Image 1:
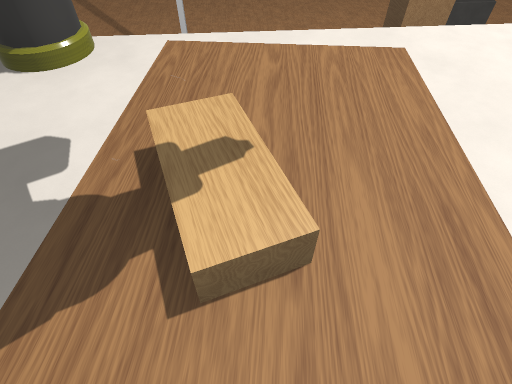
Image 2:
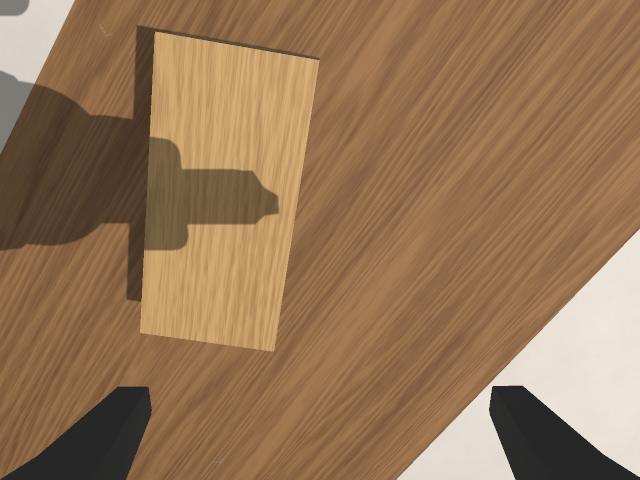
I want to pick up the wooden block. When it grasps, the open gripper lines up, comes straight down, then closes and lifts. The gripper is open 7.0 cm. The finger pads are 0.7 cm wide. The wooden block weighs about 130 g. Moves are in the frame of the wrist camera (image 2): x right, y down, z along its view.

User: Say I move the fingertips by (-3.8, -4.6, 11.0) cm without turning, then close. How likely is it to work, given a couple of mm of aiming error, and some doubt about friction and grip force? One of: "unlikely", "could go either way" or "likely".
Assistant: likely

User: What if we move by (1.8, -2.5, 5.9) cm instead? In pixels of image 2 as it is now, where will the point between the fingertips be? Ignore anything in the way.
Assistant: (376, 264)

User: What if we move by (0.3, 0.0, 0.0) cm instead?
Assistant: (333, 398)

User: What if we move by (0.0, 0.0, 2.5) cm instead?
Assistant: (320, 368)

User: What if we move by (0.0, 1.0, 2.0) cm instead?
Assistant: (320, 413)

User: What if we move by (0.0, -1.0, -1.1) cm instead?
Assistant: (320, 364)
